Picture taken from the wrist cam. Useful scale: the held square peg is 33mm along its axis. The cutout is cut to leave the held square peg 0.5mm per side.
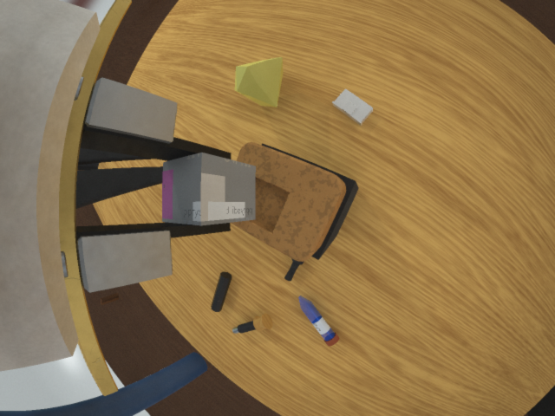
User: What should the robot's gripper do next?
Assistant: Tilt the held square peg's rear end 5 degrees towards the camera, pivoting on its leading end. Twist it 25 degrees clockwise, as seen from its rear end. Shift the held square peg 6 mm down in the image and 3 mm towards the camera. Then slide it straight in.
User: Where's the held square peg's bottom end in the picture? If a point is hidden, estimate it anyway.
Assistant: [234, 193]
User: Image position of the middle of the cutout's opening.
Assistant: [261, 203]
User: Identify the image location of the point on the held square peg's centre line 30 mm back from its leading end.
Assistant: [185, 190]
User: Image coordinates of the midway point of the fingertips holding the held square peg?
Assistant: [215, 192]
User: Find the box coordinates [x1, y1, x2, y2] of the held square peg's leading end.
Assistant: [216, 166, 255, 219]
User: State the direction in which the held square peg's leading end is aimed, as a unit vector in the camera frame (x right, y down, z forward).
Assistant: [0.46, -0.02, 0.89]
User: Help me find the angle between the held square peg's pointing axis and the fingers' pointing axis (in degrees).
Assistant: 2 degrees
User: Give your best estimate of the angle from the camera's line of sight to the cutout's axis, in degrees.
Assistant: 27 degrees
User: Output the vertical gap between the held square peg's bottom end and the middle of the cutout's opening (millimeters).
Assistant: 24 mm
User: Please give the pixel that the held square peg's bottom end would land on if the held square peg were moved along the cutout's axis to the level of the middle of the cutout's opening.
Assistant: [257, 194]
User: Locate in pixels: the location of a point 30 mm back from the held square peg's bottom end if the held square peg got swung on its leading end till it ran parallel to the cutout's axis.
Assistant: [189, 192]
